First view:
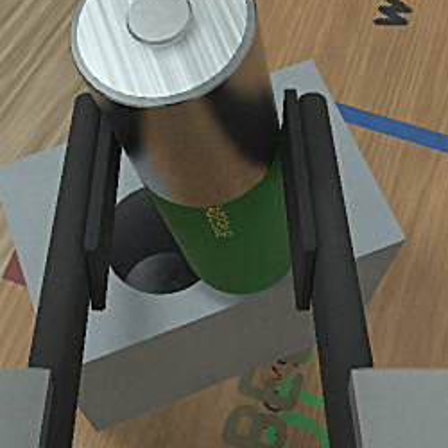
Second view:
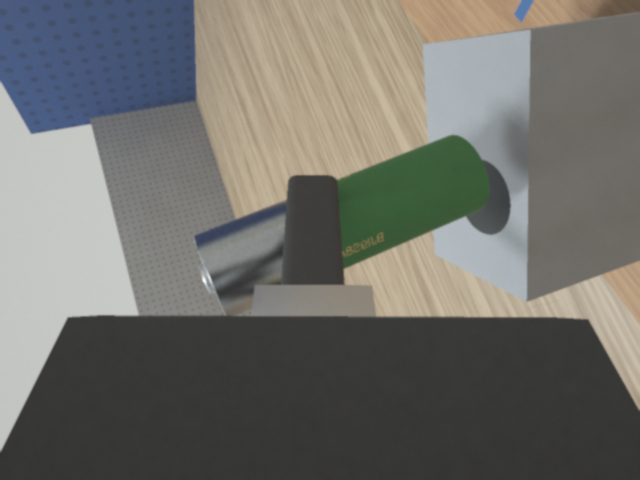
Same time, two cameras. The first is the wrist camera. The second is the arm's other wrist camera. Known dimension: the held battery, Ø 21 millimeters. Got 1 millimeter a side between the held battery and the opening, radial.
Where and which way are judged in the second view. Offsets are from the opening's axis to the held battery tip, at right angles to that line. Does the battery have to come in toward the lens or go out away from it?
out

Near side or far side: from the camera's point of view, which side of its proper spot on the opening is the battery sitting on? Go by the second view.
Near side
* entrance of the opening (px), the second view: (482, 197)
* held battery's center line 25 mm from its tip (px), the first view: (221, 183)
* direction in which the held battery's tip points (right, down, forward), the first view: [0.17, 0.44, 0.88]

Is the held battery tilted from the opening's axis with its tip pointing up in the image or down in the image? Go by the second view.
up

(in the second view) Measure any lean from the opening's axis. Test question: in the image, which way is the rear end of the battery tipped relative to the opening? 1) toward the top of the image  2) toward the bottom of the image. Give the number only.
2
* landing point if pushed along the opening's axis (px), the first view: (239, 263)
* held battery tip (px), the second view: (464, 173)
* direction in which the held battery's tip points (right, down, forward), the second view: [0.91, -0.38, 0.19]
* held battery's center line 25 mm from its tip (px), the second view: (379, 207)
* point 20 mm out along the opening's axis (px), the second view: (425, 213)
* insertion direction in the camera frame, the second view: [0.92, -0.25, 0.30]
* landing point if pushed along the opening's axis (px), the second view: (508, 161)
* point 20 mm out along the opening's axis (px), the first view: (156, 198)

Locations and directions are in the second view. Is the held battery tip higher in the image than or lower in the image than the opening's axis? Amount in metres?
0.0079 m higher
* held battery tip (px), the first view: (242, 238)
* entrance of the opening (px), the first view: (161, 237)

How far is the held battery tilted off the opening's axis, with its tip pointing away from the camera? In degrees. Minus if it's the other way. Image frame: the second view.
-6

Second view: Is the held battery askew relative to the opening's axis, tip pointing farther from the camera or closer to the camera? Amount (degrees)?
6 deg closer
